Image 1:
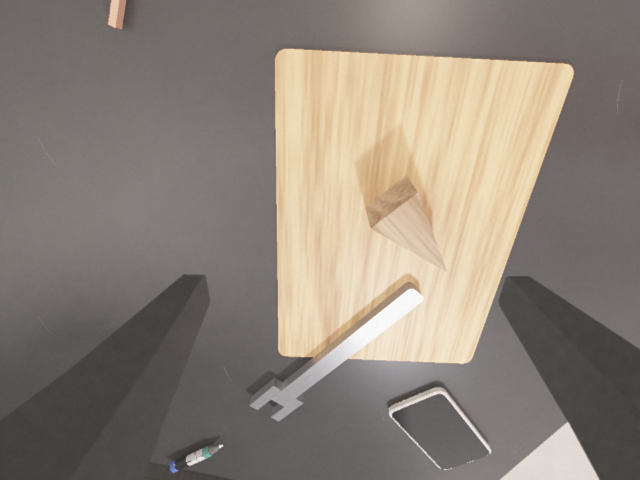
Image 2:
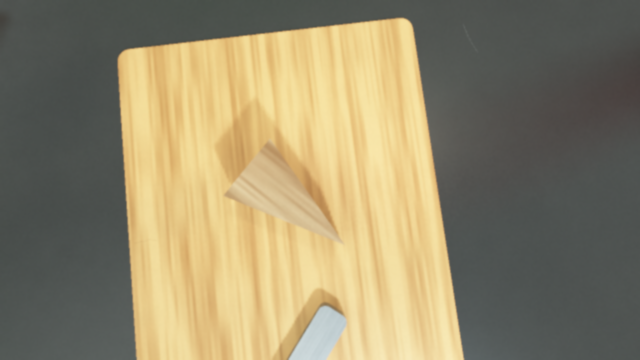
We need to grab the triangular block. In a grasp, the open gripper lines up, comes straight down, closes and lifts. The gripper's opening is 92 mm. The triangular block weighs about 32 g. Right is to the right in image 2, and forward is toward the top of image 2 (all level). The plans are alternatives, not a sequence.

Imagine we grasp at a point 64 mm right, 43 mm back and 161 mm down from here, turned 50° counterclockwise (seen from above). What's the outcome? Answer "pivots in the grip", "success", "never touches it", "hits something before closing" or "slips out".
success

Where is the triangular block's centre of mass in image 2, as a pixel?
(282, 194)

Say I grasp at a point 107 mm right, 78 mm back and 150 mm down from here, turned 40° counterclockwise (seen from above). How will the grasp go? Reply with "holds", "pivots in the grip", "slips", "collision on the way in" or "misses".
misses

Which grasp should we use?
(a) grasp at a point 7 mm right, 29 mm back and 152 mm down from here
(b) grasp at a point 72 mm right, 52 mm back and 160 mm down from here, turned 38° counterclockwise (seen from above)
(b)
